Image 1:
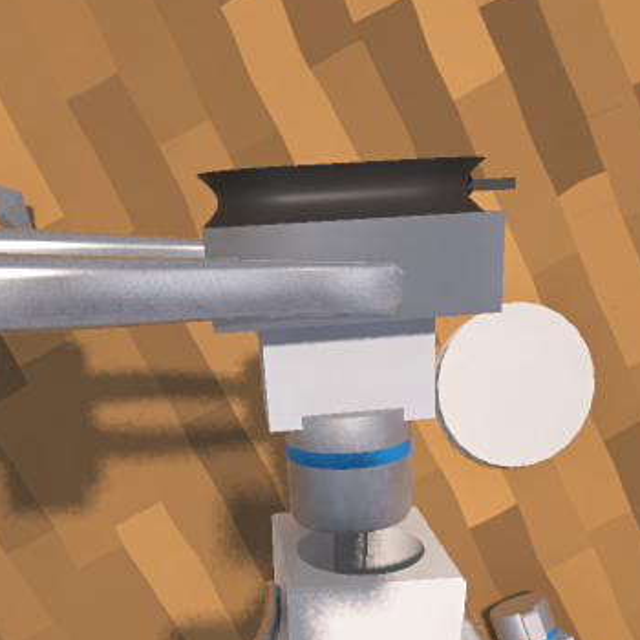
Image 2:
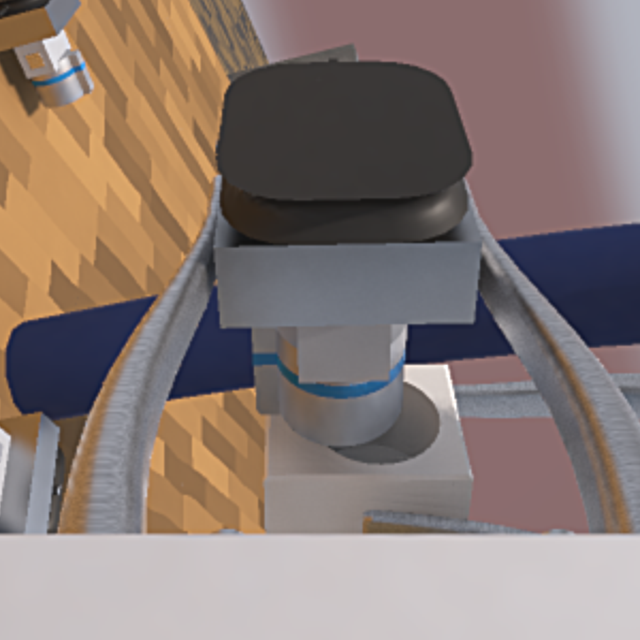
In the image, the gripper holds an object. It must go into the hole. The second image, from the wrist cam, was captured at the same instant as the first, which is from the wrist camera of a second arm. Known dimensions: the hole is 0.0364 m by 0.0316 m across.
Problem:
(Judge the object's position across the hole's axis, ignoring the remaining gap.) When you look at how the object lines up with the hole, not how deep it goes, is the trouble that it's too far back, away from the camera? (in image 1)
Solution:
Yes
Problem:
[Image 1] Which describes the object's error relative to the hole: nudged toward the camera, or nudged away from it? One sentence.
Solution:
It's nudged away from the camera.
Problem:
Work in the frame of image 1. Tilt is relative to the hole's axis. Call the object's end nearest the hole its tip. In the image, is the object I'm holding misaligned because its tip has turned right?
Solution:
Yes
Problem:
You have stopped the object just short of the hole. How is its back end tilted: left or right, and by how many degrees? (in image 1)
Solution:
Left, 3°
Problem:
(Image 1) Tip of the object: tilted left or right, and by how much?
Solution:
Right by 3°
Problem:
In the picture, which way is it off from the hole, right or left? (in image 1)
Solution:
left
